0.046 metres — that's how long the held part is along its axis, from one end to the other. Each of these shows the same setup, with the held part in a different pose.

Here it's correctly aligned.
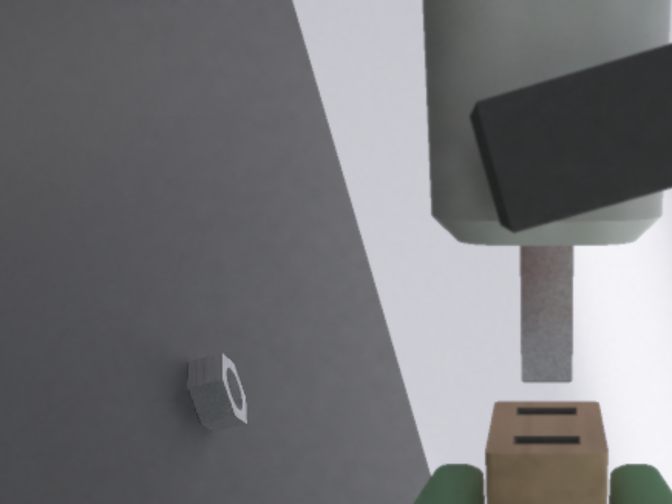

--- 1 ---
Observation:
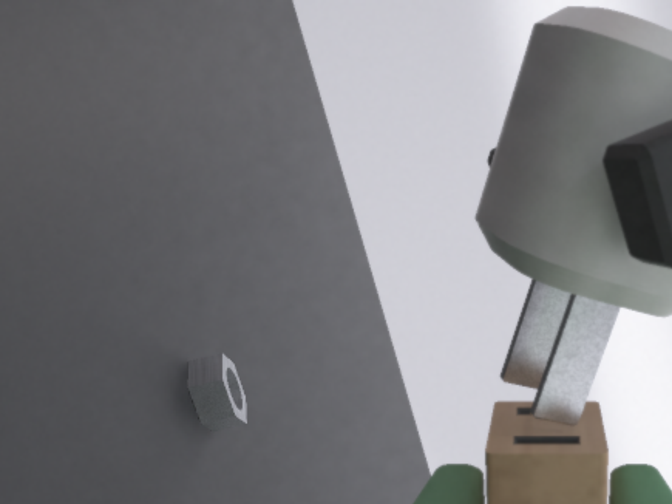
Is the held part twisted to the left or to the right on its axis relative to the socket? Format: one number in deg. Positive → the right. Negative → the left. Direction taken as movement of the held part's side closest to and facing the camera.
21
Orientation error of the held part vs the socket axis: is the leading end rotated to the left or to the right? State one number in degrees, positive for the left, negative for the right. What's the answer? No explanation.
19
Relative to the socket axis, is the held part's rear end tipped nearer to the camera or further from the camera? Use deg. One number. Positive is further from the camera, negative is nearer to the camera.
-1
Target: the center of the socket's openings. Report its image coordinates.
(546, 425)
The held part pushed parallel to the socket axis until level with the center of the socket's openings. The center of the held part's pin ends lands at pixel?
(536, 421)
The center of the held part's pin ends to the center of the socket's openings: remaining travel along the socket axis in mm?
2.8 mm

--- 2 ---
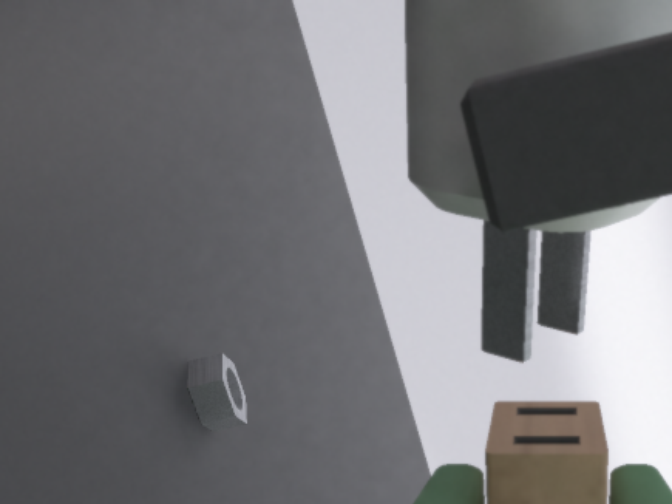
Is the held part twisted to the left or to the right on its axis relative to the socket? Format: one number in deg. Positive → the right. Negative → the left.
-32
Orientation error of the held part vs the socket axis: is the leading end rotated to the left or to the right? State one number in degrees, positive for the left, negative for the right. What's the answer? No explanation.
3
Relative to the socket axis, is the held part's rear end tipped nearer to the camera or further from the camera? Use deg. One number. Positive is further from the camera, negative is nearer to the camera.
-8
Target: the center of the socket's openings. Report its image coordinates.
(546, 425)
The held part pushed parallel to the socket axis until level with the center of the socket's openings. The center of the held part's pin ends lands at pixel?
(534, 430)
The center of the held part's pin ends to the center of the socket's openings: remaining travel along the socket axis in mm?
11.7 mm

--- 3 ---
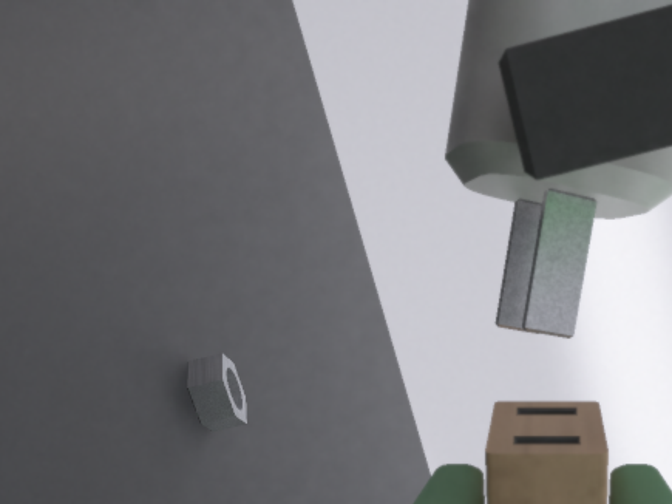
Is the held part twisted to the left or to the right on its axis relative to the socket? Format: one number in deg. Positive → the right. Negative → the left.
17
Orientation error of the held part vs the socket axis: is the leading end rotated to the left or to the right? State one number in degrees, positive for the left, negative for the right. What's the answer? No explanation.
10
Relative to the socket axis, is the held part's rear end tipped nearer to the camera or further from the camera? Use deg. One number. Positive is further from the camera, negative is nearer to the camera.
12
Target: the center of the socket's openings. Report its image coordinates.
(546, 425)
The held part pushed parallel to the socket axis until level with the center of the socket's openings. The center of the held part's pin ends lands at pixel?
(532, 424)
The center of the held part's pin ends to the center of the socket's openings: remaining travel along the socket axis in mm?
12.4 mm

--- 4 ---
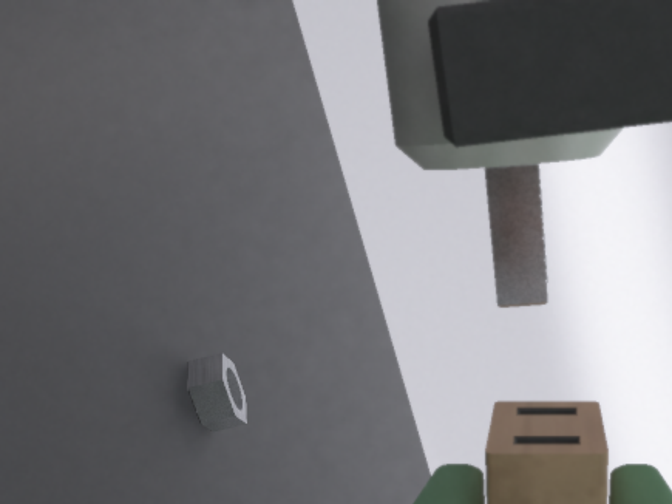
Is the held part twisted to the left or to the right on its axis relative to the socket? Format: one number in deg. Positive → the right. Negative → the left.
0
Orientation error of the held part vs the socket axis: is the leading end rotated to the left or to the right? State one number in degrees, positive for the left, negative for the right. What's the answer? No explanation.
-4
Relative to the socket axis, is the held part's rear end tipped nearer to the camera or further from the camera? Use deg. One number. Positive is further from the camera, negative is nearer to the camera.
-2
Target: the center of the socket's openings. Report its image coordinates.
(546, 425)
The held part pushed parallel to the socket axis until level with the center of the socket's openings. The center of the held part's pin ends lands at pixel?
(525, 415)
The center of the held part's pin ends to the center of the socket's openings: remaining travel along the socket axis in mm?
16.5 mm
